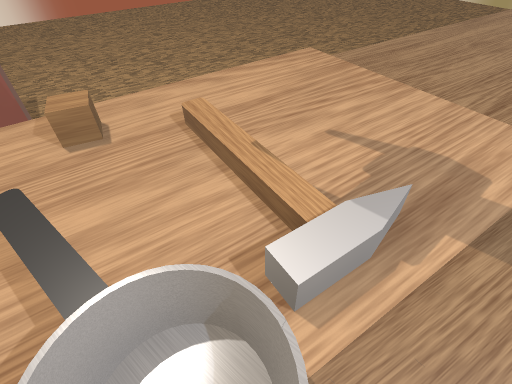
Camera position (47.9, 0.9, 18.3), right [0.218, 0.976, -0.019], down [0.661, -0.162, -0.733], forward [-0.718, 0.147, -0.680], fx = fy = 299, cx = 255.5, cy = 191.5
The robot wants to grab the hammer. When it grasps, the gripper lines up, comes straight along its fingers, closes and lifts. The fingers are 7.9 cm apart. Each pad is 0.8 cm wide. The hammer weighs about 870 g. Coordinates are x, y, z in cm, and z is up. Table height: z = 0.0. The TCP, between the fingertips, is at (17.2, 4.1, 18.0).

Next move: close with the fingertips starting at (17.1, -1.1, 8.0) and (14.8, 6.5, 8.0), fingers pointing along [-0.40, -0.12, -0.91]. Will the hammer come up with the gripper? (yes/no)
no
